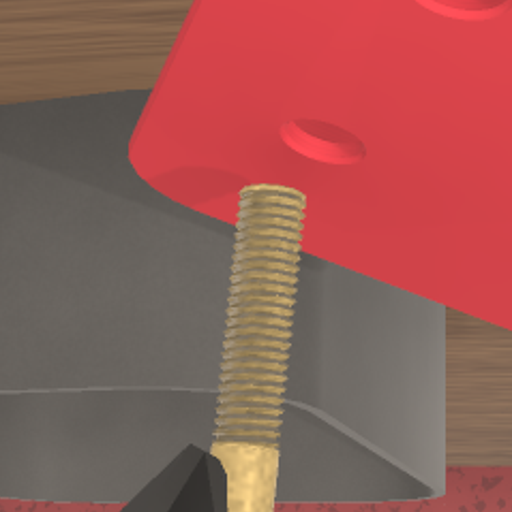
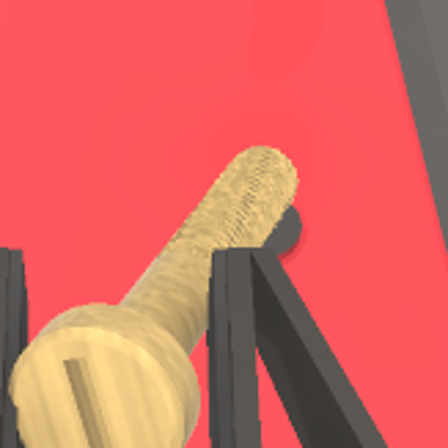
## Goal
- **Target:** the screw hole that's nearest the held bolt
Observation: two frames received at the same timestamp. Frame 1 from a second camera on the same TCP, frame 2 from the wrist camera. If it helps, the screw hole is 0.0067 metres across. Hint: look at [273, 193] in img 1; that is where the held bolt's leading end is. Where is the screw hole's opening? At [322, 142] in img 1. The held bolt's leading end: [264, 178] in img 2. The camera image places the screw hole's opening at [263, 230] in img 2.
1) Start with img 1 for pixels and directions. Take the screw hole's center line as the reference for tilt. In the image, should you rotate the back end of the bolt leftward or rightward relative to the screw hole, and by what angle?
Leftward, 11°
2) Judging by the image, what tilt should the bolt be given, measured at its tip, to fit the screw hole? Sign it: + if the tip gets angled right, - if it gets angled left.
11°
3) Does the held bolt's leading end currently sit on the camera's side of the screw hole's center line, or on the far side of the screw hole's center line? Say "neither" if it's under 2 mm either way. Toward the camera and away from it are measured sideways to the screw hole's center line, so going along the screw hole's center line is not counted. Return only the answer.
Far side
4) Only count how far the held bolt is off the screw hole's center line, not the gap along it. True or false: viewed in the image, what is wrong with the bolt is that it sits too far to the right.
False
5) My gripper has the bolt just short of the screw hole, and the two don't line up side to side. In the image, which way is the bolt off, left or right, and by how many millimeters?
Left, 2.7 mm
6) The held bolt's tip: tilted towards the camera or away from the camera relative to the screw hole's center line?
Towards
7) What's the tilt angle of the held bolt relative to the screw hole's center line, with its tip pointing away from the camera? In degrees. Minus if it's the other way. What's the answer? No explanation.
-5
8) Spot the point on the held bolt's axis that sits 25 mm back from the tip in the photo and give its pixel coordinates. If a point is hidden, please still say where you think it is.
[242, 477]
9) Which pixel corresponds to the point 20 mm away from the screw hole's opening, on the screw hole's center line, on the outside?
[254, 361]
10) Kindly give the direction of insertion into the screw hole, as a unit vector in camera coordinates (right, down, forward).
[0.29, -0.93, 0.23]
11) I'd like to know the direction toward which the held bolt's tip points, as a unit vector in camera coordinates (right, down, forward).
[0.11, -0.98, 0.14]
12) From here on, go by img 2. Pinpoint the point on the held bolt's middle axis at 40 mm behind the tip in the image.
[102, 401]
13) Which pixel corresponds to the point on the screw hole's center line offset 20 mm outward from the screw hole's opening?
[253, 334]
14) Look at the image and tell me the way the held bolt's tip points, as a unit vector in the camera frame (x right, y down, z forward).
[0.33, -0.33, 0.88]
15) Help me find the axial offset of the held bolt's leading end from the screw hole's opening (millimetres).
3.5 mm
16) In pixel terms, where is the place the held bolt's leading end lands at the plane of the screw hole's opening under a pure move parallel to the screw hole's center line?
[265, 163]
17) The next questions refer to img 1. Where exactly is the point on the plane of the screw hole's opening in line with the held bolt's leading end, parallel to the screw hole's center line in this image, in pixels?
[284, 158]
